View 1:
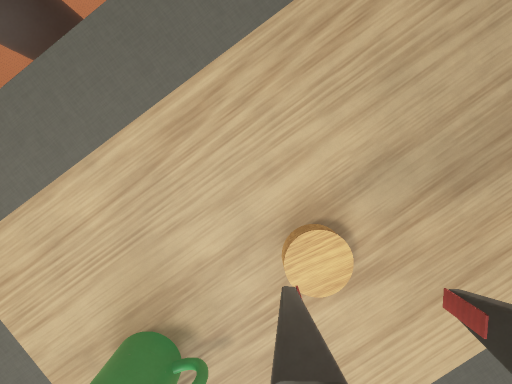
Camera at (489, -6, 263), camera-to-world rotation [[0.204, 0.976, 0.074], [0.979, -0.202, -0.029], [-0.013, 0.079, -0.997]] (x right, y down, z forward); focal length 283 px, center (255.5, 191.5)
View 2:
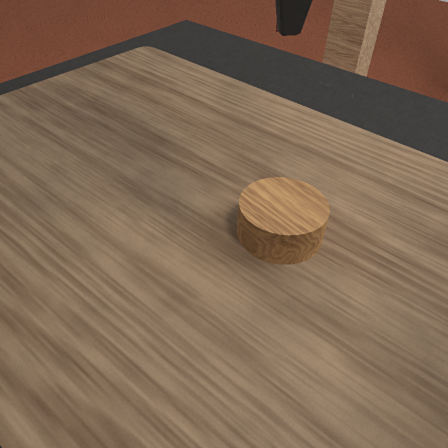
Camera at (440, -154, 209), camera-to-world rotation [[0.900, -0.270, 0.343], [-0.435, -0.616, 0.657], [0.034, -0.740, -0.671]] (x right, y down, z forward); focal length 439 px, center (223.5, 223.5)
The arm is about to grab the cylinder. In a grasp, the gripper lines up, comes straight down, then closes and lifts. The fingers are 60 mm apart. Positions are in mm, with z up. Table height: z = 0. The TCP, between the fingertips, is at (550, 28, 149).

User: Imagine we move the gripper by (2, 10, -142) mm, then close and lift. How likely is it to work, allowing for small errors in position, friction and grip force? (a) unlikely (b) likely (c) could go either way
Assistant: a

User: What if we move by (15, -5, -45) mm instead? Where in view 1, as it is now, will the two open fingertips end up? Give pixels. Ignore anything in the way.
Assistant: (284, 287) and (388, 289)

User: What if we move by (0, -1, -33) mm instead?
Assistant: (287, 267) and (400, 269)

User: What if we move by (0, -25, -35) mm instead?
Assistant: (244, 275) and (355, 276)

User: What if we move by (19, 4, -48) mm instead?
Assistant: (299, 288) and (402, 289)

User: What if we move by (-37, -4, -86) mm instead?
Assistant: (265, 192) and (350, 193)

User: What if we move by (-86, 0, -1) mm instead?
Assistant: (255, 87) and (406, 89)

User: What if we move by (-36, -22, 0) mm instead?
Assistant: (227, 223) and (374, 225)
